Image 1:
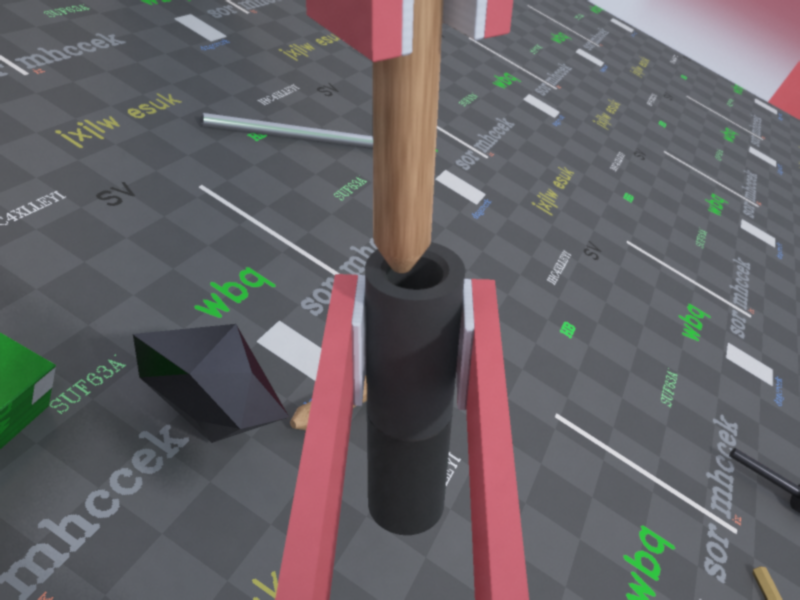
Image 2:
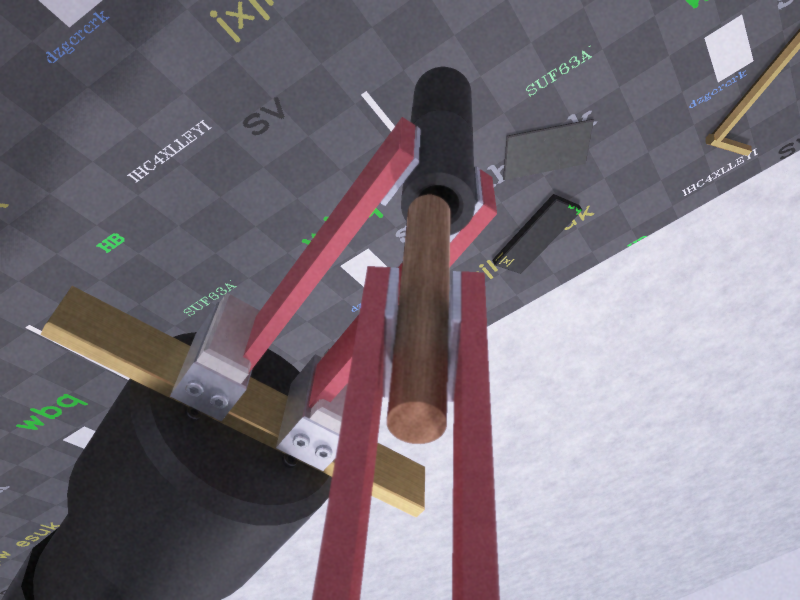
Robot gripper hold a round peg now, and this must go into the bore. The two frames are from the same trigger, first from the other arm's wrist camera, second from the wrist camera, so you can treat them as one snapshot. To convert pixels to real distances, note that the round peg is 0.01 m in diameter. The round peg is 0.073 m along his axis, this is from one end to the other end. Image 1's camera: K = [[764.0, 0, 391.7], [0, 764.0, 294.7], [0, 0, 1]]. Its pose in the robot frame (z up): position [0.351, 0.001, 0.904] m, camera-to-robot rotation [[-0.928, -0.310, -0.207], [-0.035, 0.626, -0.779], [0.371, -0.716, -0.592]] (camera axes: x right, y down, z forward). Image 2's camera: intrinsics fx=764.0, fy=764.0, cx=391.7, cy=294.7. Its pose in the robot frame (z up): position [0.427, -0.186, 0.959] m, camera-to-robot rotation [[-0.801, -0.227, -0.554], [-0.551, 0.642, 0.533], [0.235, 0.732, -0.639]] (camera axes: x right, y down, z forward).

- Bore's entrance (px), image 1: (415, 268)
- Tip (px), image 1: (401, 267)
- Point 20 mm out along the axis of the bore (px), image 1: (418, 169)
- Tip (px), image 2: (429, 200)
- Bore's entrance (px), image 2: (437, 205)
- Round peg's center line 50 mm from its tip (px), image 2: (421, 334)
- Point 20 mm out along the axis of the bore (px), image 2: (435, 252)
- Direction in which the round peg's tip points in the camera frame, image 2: [0.07, -0.60, 0.80]
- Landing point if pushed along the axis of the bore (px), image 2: (429, 200)
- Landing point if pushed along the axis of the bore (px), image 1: (401, 267)

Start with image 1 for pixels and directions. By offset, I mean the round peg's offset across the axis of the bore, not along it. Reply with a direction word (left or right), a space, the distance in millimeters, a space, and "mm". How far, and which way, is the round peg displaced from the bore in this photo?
left 2.4 mm

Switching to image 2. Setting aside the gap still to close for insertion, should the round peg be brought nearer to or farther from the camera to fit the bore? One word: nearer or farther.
farther
